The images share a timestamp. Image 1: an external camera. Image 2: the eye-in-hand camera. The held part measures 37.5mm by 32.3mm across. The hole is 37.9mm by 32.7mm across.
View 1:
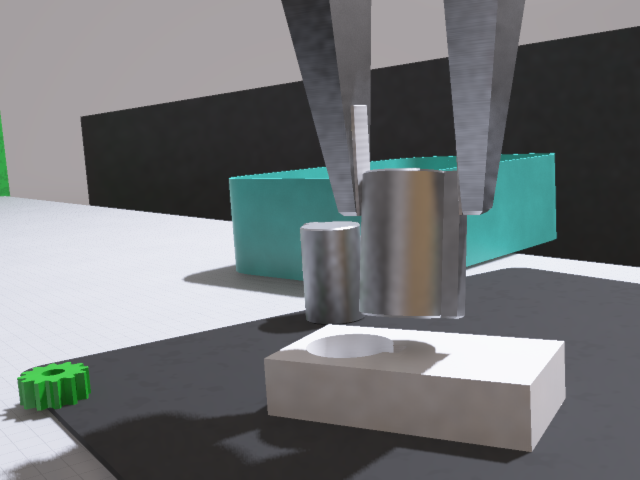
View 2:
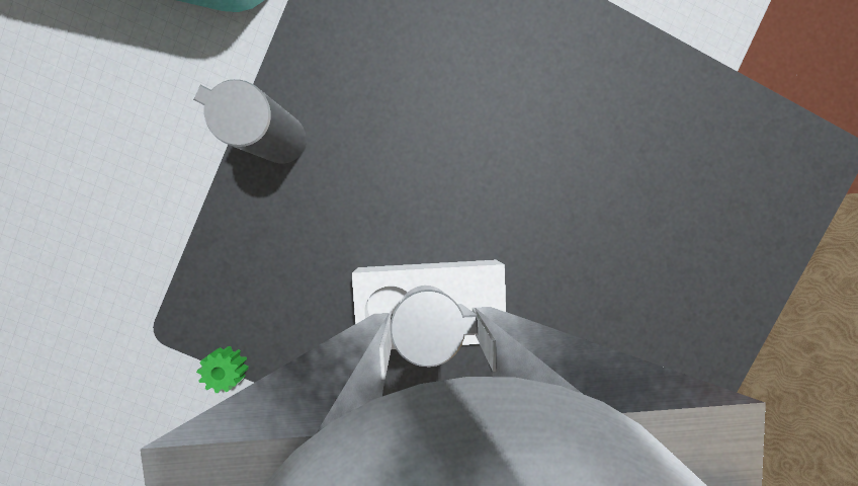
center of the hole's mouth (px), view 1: (349, 345)
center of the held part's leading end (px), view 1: (403, 314)
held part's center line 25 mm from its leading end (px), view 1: (405, 245)
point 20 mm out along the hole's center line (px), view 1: (346, 292)
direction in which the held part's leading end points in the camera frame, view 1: [-0.03, 1.00, -0.02]
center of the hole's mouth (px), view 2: (390, 311)
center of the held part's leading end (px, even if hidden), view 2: (425, 312)
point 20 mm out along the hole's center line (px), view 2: (387, 322)
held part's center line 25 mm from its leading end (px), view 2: (426, 319)
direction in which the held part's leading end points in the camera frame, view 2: [-0.03, 0.10, 0.99]
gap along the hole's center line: 12 mm
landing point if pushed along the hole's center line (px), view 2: (425, 306)
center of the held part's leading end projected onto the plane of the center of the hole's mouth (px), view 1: (405, 348)

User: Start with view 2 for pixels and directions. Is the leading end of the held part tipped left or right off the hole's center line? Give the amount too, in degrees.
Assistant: 1° right

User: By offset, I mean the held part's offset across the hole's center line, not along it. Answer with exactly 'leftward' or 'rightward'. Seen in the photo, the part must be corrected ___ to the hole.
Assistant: leftward

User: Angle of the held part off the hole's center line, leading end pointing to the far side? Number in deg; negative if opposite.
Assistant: 10

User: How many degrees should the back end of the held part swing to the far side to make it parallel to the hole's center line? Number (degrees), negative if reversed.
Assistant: 10

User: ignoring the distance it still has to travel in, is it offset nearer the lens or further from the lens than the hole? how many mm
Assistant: nearer the lens, 5 mm

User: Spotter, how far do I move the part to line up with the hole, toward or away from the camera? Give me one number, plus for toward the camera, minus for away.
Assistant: -5 mm

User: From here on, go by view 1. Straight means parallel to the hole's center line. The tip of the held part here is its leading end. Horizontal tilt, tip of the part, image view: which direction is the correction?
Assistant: Right

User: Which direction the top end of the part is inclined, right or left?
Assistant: It is inclined to the right.

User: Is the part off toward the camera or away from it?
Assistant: toward

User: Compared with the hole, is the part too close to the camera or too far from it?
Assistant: Too close
